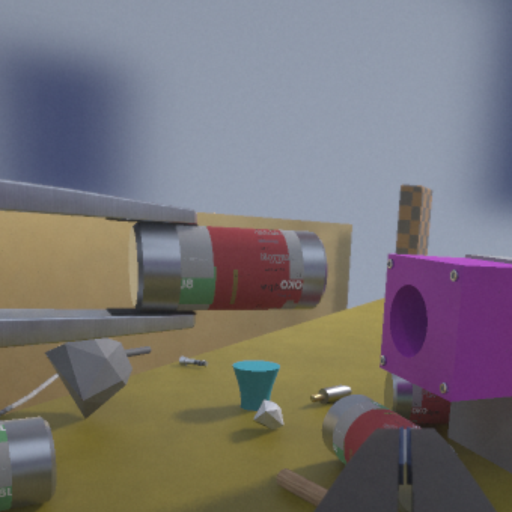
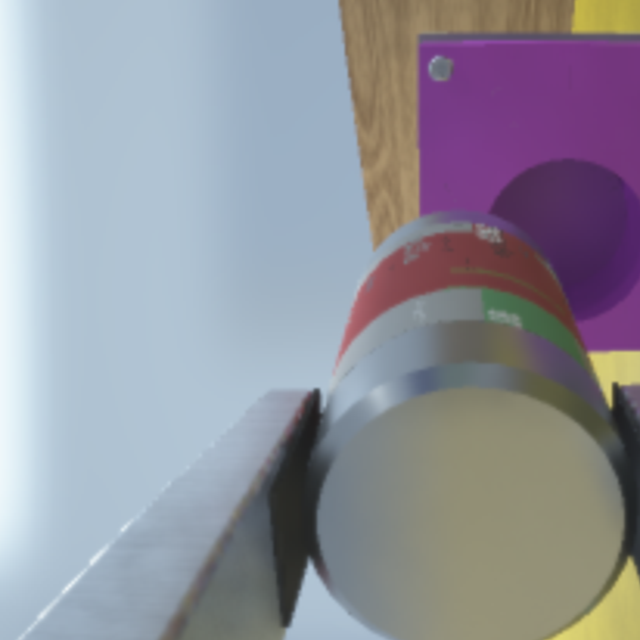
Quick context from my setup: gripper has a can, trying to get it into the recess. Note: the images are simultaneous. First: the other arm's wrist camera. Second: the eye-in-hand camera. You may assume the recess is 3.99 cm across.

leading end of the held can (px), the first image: (314, 270)
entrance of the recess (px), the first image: (407, 321)
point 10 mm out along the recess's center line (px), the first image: (391, 321)
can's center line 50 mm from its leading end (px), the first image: (210, 268)
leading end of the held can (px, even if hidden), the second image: (458, 308)
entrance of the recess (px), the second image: (567, 242)
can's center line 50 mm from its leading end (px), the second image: (464, 414)
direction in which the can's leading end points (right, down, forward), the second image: [-0.07, -0.28, 0.96]
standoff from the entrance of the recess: 56 mm
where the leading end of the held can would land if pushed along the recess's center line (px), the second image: (459, 245)
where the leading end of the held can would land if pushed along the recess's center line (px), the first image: (411, 274)

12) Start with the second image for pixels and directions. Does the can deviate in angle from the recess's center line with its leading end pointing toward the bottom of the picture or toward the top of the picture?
up

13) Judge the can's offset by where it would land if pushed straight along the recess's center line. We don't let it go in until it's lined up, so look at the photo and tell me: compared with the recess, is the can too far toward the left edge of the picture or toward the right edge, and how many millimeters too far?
Toward the left edge, 26 mm

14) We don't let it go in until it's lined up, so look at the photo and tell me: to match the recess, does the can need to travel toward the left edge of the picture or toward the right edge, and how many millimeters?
Toward the right edge, 26 mm
